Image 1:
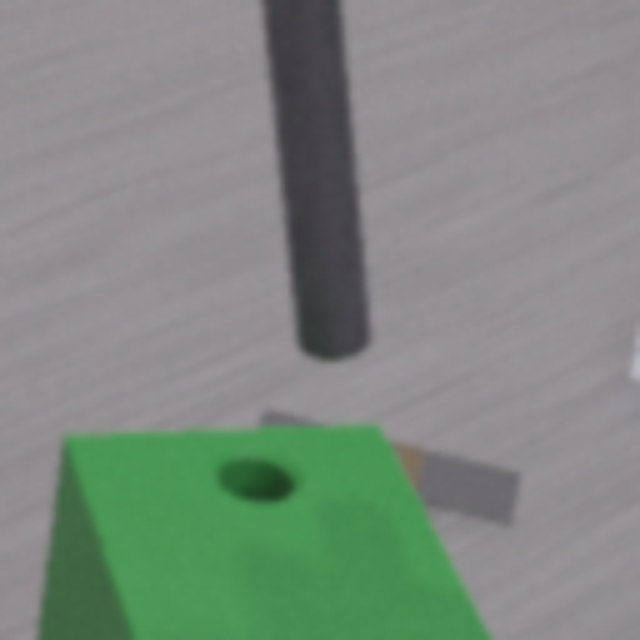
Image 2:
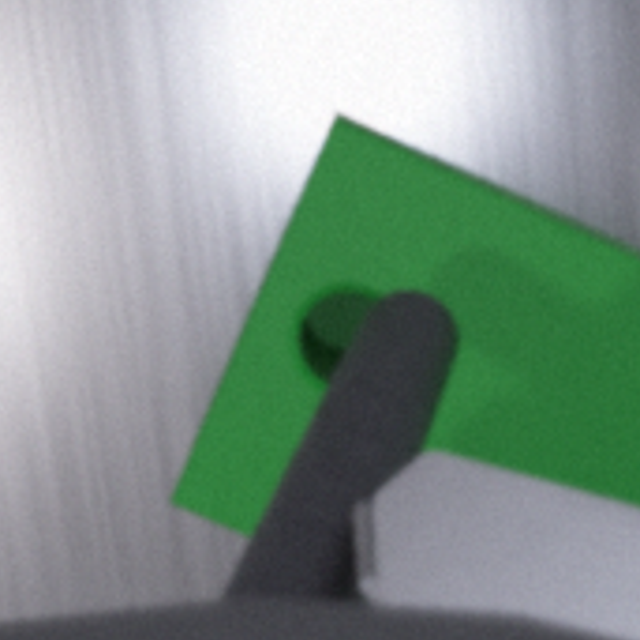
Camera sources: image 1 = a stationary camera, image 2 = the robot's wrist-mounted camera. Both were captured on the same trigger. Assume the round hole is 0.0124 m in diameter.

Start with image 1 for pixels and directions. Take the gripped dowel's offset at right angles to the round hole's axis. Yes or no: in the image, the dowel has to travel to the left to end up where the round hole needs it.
Yes
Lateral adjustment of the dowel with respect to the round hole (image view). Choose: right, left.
Left
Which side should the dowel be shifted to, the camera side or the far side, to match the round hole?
The far side, 2.0 mm.
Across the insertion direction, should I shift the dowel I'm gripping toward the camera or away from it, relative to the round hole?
I should shift it away from the camera.
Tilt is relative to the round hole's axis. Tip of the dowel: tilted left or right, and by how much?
Right by 13°
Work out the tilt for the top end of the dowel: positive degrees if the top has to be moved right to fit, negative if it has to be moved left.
+13°
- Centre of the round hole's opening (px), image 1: (257, 474)
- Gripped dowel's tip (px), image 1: (334, 343)
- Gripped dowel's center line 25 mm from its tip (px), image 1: (320, 200)
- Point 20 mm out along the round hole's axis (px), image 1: (275, 368)
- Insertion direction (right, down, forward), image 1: [-0.11, 0.90, 0.42]
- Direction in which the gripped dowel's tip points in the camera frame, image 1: [0.12, 0.91, 0.40]
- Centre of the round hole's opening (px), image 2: (346, 341)
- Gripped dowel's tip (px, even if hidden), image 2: (409, 337)
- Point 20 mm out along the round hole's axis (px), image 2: (346, 364)
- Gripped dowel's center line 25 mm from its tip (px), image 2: (378, 410)
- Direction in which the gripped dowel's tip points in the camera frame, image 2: [0.14, -0.43, 0.89]
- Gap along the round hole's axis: 27.7 mm
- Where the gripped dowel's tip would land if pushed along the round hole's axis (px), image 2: (403, 307)
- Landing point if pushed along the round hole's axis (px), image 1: (307, 492)
